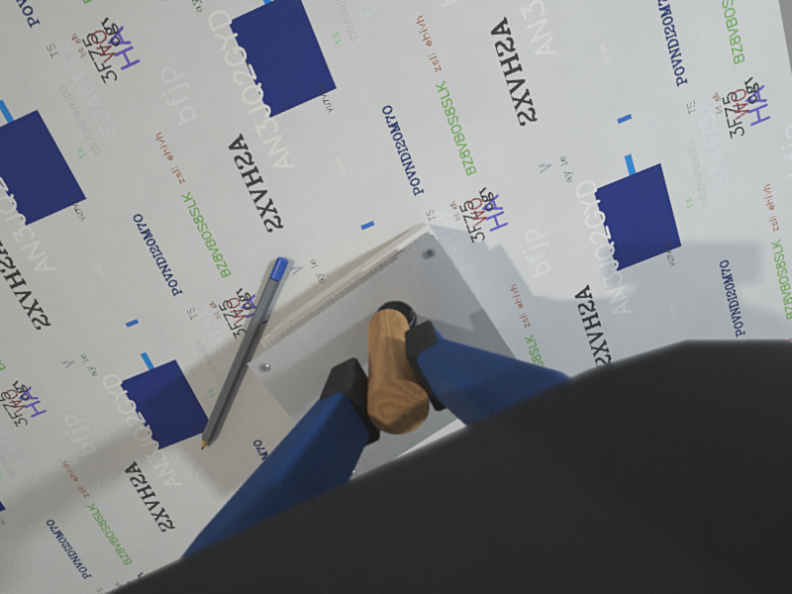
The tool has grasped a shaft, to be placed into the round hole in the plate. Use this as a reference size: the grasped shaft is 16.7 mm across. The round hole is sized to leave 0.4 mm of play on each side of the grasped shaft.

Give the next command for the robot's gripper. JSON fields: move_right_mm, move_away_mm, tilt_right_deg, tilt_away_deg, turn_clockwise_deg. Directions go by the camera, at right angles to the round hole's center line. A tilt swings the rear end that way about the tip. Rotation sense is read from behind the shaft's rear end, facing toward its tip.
{"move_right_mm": 2.9, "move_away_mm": -1.9, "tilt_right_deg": -3, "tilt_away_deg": -4, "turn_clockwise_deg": 0}
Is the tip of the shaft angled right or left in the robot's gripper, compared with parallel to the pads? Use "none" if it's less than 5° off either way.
none
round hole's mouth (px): (395, 321)
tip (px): (388, 328)
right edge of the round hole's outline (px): (415, 321)
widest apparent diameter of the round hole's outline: 41 px
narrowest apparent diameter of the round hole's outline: 40 px
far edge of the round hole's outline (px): (395, 341)
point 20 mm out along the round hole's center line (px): (396, 335)
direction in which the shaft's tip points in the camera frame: [-0.06, -0.28, 0.96]
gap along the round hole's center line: 3 mm
